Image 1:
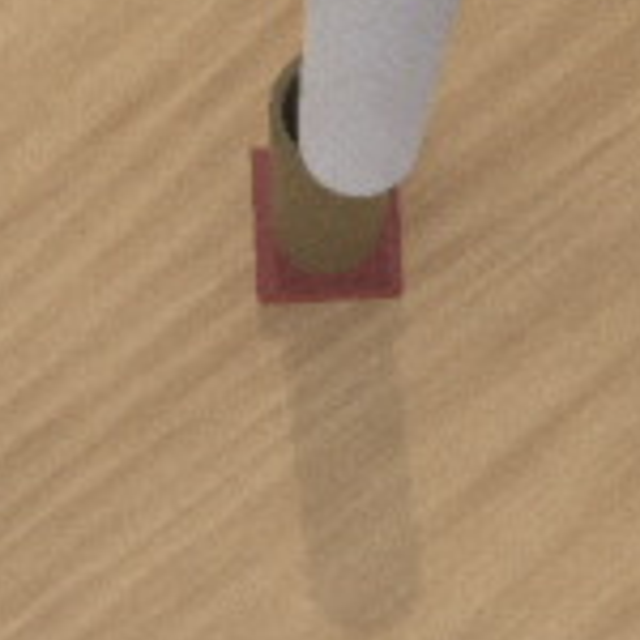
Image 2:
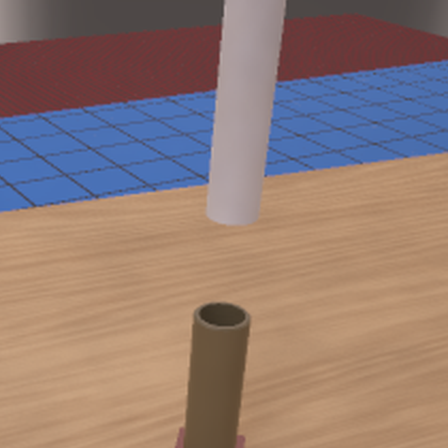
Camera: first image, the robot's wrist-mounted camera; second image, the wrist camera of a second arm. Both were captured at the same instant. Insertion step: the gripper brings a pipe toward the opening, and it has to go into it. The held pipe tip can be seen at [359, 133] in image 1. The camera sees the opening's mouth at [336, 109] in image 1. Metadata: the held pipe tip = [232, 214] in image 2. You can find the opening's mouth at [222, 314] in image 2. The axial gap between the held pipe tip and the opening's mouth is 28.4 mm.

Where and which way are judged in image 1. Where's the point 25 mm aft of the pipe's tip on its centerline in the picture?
[377, 25]

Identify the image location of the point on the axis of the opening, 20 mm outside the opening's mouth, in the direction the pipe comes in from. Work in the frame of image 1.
[342, 35]

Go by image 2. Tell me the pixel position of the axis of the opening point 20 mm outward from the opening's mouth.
[230, 231]

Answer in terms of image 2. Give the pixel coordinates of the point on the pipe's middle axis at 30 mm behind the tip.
[249, 54]

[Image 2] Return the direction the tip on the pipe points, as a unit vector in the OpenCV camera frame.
[-0.05, 0.85, 0.53]

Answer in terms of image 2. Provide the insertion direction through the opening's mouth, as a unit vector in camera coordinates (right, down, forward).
[-0.04, 0.85, 0.52]

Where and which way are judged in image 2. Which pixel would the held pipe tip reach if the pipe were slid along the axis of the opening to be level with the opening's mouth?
[220, 340]

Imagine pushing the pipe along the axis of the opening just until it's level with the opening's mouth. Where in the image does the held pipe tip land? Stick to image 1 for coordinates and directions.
[348, 224]

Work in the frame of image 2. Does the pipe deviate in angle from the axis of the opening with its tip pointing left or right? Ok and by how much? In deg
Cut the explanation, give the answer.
left, 1 deg

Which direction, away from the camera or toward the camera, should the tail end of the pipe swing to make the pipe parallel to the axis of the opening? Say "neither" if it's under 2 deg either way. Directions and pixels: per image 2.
neither

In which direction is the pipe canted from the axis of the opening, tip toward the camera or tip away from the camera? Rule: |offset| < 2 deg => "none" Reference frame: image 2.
none

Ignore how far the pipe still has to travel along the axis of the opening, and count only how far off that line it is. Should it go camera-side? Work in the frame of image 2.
No.

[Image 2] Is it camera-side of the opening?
Yes.
